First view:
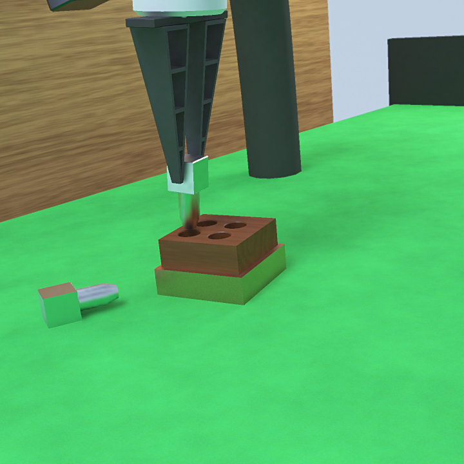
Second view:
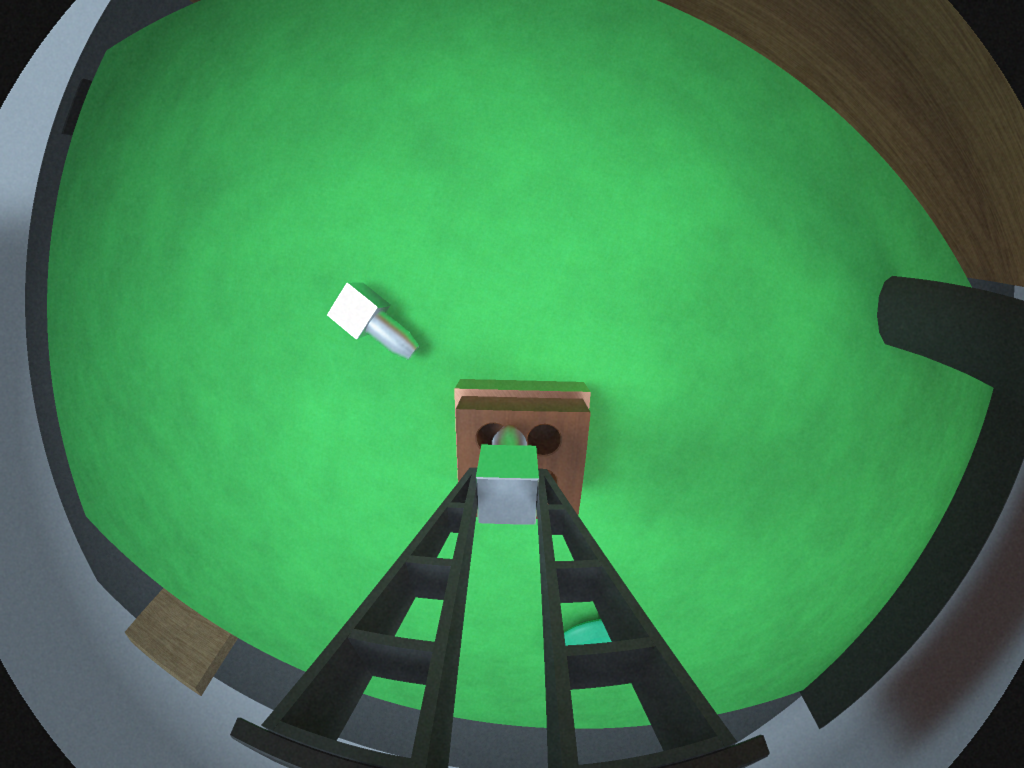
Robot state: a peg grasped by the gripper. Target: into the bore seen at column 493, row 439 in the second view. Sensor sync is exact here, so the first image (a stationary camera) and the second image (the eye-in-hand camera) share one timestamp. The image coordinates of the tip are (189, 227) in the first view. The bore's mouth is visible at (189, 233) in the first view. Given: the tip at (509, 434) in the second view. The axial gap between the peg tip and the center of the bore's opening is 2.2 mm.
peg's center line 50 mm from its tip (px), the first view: (187, 167)
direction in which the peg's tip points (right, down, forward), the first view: [0.02, 0.94, 0.33]
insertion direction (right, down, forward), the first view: [0.09, 0.95, 0.30]
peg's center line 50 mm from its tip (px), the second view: (507, 491)
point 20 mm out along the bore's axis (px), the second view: (491, 456)
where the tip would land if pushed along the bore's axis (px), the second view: (509, 432)
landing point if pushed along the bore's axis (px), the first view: (190, 229)
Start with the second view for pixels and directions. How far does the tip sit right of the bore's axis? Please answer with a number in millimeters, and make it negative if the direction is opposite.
8.4
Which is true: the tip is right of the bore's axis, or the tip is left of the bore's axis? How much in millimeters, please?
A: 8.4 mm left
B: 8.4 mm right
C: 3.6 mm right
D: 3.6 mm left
B
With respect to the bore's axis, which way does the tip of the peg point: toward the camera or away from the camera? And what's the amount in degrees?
toward, 5°
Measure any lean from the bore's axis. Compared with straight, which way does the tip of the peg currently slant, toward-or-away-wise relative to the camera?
Toward the camera
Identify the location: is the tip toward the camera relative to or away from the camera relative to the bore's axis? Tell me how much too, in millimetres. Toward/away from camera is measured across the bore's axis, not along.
toward, 5.0 mm
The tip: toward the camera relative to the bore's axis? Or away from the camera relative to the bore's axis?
toward
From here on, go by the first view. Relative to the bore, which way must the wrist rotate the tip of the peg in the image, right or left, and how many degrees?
Right, 4 degrees
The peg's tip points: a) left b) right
a
